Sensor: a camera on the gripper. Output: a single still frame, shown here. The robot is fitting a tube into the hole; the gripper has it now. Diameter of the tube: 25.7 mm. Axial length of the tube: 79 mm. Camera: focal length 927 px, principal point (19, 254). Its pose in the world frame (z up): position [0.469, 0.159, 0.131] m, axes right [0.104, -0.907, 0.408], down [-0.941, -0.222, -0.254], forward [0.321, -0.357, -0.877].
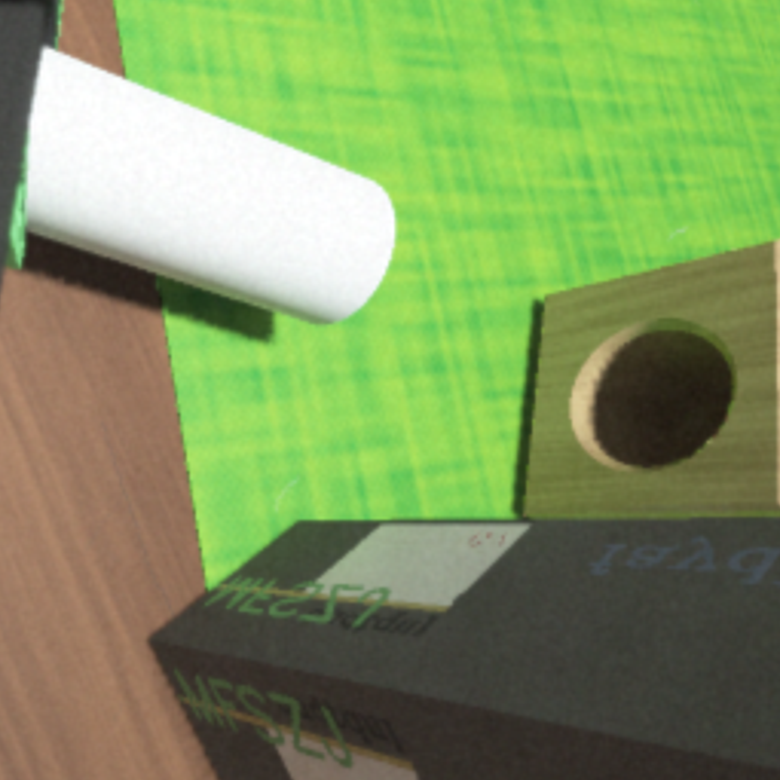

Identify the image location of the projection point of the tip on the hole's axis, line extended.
(375, 234)
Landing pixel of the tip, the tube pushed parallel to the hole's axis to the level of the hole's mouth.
(599, 401)
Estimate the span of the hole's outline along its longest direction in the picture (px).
156 px
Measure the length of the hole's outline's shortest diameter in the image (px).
129 px
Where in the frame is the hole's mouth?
(647, 393)
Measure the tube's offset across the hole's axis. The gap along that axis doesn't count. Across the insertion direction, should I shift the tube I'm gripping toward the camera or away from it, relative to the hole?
I should shift it toward the camera.
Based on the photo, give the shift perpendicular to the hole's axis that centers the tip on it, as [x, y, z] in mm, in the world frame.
[0.4, -0.1, 8.9]
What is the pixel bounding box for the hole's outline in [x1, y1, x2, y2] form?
[578, 326, 726, 463]
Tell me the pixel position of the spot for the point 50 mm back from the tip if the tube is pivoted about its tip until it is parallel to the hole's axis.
(83, 107)
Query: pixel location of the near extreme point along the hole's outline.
(710, 428)
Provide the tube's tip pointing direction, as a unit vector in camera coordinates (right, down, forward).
[0.89, 0.28, 0.35]
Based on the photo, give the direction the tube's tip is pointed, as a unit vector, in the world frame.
[-0.06, -1.00, -0.02]
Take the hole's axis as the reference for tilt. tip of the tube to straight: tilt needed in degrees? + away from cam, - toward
-6.5°
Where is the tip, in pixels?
(334, 251)
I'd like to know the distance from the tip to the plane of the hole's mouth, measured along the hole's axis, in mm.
64.1 mm
